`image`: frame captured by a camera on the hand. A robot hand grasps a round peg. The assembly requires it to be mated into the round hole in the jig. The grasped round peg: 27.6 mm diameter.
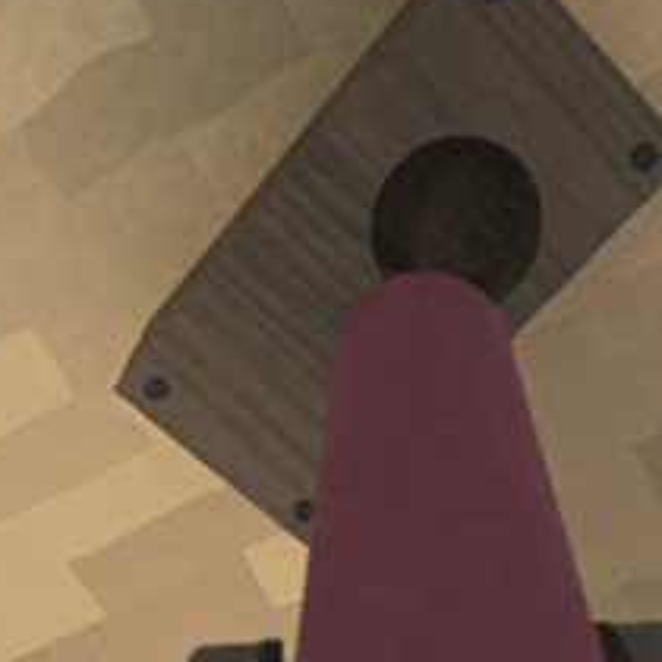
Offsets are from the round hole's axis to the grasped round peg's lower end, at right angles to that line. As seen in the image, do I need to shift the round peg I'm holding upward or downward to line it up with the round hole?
upward
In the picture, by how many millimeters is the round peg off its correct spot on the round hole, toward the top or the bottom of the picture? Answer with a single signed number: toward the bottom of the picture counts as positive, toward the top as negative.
+16.2 mm
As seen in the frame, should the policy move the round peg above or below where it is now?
Above
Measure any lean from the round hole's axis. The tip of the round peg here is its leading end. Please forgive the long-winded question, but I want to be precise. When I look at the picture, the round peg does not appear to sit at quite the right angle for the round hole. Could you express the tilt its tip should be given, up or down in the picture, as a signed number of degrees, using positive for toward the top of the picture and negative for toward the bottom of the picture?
-3°
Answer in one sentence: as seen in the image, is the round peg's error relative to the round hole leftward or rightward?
Its error is leftward.
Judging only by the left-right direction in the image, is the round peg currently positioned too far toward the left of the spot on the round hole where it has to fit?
Yes
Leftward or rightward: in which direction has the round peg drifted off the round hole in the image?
Leftward
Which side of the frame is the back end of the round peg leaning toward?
Left
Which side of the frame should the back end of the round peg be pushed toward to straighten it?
Right
